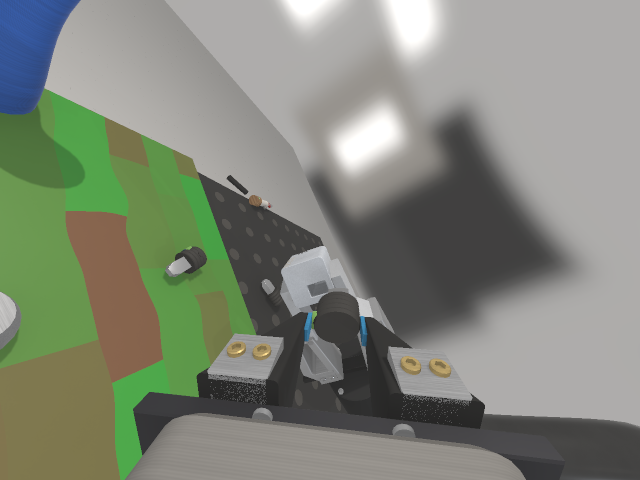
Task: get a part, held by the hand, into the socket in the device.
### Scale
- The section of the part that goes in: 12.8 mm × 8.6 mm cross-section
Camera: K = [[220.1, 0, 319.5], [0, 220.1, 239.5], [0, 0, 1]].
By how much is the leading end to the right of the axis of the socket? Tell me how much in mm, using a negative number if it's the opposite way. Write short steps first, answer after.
Leading end at (339, 291), socket at (318, 289)
Gap along the axis ≈ 1.2 mm
Pushed straight in, it lands at (339, 290)
Its miss has a component of 21.0 px to the right
Scale that way ≈ 1.45 px/mm
Offset = 21.0 / 1.45 = 14.5 mm
=> 14.5
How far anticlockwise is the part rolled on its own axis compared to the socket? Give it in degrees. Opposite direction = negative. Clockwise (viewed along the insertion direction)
-15
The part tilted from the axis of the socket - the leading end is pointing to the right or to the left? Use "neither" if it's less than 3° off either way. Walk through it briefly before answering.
Leading end at (339, 291)
30 mm back along its center line: (337, 314)
If it were straight, that would be at (338, 315)
The difference has a component of 1.3 px to the left
At about 1.83 px/mm, that's 1.3 / 1.83 = 0.7 mm
Its tail end leans asin(0.7 / 30) = 1° that way, so its leading end points to the right
=> neither
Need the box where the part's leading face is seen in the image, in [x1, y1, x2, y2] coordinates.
[333, 287, 344, 294]
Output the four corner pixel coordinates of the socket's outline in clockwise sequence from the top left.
(307, 286), (324, 280), (329, 292), (311, 297)
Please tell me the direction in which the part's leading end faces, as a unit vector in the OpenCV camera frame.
[0.12, -0.21, 0.97]
